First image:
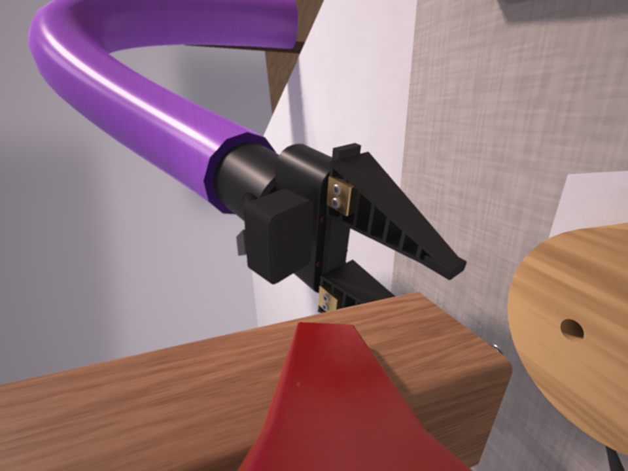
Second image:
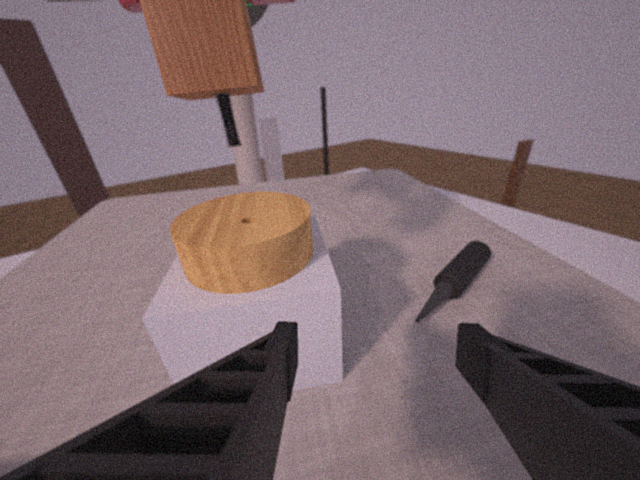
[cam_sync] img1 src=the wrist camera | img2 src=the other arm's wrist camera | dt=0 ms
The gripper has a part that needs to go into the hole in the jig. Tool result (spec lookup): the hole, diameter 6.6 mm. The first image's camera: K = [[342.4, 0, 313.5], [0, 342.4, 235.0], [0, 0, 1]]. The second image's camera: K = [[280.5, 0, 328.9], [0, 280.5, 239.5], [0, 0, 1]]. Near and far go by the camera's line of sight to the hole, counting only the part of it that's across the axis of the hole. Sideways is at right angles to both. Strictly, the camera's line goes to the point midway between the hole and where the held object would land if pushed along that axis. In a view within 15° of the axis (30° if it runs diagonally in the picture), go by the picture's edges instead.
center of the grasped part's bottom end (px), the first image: (495, 355)
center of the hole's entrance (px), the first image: (571, 330)
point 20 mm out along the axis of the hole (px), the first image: (519, 344)
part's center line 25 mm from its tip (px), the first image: (419, 379)
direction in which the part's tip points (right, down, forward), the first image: [0.91, -0.08, 0.41]
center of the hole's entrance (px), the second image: (248, 220)
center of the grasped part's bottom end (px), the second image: (234, 146)
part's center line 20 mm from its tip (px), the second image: (220, 86)
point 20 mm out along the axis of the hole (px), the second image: (239, 173)
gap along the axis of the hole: 30.1 mm
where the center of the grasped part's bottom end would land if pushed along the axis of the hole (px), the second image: (248, 218)
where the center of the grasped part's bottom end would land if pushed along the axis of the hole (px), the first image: (576, 333)
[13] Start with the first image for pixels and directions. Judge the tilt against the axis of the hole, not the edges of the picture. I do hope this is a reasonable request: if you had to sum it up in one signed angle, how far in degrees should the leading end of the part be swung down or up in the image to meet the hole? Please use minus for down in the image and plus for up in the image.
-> -2°
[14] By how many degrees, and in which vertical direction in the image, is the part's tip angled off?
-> 2° up
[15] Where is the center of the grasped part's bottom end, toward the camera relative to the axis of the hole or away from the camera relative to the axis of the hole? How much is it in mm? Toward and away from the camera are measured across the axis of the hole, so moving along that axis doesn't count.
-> toward, 1.0 mm
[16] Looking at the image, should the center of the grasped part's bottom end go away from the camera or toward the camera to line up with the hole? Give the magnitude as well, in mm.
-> away, 1.0 mm
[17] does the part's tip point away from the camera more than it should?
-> yes
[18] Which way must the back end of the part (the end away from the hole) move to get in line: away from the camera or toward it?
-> Away from the camera
